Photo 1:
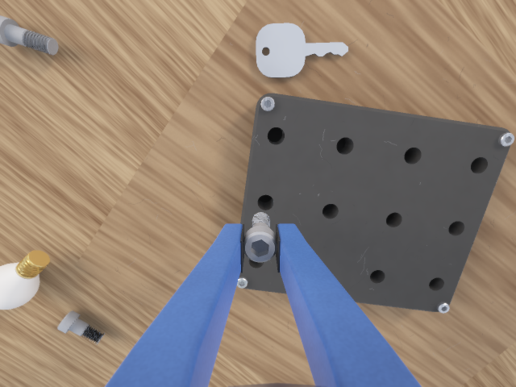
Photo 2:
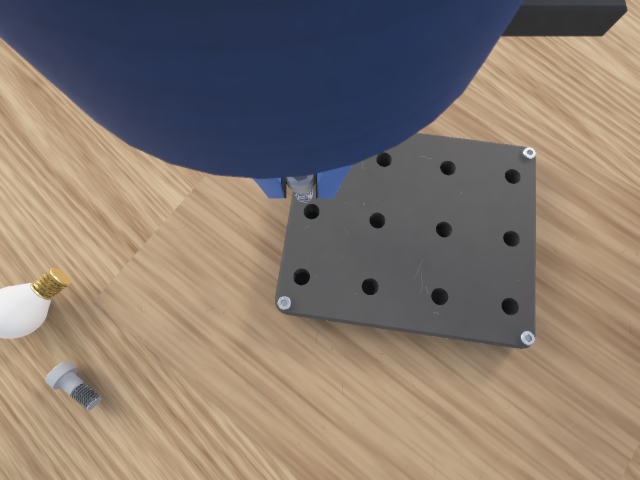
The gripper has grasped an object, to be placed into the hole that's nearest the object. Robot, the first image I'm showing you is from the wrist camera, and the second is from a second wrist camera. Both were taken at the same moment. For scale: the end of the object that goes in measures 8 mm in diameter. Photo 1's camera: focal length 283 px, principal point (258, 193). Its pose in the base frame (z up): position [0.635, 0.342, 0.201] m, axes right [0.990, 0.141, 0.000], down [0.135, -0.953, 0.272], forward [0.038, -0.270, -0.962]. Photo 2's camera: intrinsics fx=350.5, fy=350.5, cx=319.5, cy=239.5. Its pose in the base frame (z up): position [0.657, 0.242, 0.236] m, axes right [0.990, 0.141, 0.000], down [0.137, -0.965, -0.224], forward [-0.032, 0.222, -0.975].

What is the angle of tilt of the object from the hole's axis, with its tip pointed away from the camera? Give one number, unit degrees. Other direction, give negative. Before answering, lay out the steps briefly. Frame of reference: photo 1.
Tip at (261, 220)
20 mm back along its center line: (260, 240)
If it were straight, that would be at (261, 239)
The difference has a component of 1.1 px away from the camera
At about 2.41 px/mm, that's 1.1 / 2.41 = 0.5 mm
Its back end leans asin(0.5 / 20) = 1° that way, so its tip points towards the camera
Final answer: -1
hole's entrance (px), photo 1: (265, 202)
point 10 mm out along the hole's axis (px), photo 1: (266, 208)
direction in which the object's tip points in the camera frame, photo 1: [0.02, -0.30, 0.96]
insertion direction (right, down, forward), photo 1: [0.00, -0.27, 0.96]
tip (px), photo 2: (304, 195)
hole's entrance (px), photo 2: (311, 211)
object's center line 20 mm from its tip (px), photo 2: (301, 178)
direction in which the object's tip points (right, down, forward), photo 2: [0.02, 0.20, 0.98]
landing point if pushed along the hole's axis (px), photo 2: (306, 211)
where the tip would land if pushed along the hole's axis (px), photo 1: (260, 202)
